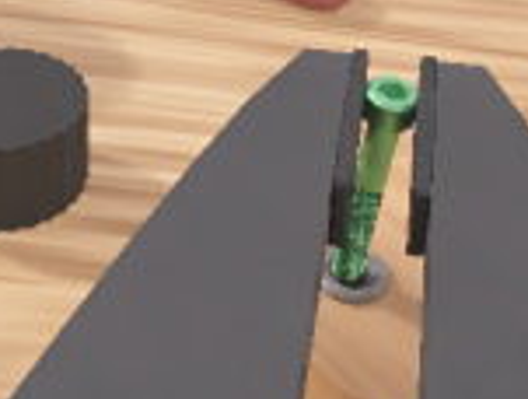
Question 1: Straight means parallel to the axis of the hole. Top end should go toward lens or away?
away
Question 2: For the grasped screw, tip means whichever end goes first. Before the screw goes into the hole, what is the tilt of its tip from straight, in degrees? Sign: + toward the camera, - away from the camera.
-2.4°
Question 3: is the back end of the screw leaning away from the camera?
no
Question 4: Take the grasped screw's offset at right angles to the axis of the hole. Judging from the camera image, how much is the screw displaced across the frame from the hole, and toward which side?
0.8 mm toward the left
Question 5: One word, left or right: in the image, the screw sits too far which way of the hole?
left
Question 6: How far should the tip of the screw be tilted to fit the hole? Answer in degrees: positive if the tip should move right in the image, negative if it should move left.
+4.0°
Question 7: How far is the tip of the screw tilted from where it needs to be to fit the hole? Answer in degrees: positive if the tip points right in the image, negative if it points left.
-4.0°
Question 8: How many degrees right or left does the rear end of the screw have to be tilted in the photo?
4.0° left.
